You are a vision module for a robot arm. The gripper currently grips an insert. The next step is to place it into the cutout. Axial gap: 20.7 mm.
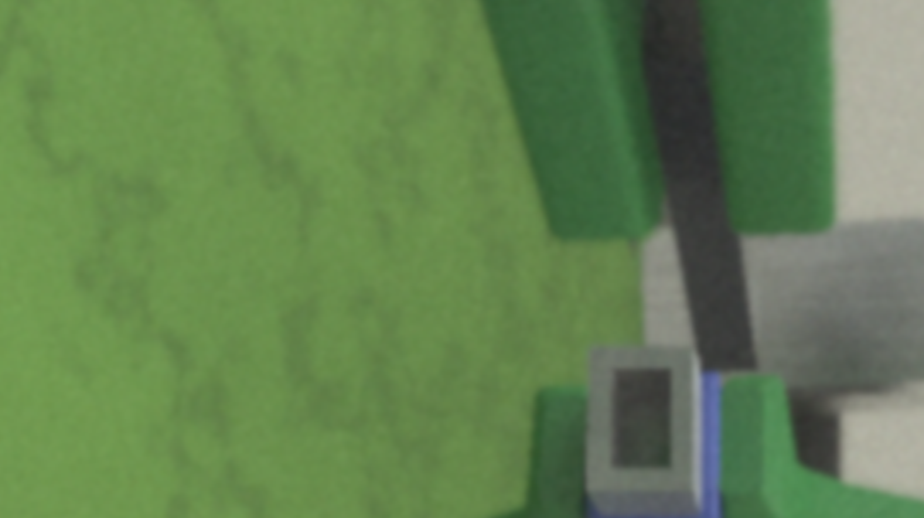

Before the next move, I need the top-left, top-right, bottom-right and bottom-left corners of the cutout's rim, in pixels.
[610, 367], [671, 367], [671, 468], [609, 468]
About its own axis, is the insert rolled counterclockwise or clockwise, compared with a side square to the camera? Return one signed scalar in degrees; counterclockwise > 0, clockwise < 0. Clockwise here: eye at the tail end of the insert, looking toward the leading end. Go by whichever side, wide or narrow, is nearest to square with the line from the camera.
-8
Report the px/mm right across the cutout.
12.0
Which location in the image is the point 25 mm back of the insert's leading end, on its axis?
[685, 36]
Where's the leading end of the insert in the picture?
[730, 328]
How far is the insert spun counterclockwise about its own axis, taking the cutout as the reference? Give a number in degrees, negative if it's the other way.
0
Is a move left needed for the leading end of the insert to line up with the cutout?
yes
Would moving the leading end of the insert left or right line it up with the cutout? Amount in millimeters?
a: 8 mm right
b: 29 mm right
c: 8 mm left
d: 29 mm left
c
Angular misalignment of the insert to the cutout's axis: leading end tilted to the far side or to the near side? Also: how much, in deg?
near side, 20°
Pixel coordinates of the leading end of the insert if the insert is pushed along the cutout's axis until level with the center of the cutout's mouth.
[739, 410]
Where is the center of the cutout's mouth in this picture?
[640, 417]
